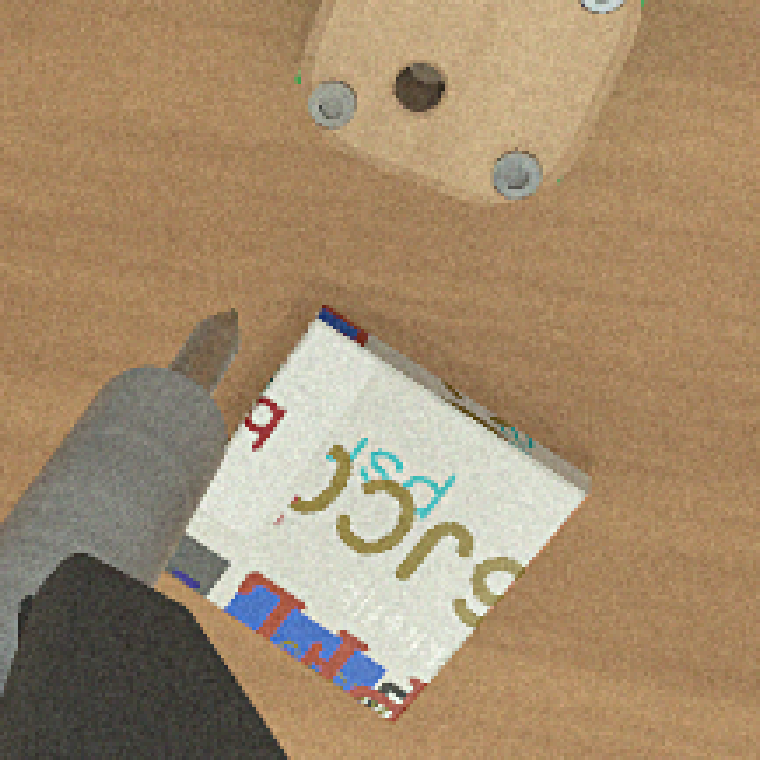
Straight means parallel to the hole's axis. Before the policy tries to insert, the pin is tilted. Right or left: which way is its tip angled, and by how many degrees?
Right, 3 degrees
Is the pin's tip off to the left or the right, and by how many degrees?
The right, 3°
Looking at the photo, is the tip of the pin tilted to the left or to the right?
To the right.
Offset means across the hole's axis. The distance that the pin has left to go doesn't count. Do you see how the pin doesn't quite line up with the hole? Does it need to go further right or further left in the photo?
It needs to go further right.
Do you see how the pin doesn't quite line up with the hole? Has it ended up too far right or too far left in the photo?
It's ended up too far left.
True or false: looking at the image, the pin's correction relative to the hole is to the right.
True
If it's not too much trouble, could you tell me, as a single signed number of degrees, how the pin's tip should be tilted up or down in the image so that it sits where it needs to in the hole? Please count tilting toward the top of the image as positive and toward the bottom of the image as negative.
-4°
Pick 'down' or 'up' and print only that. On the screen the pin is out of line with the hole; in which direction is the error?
down
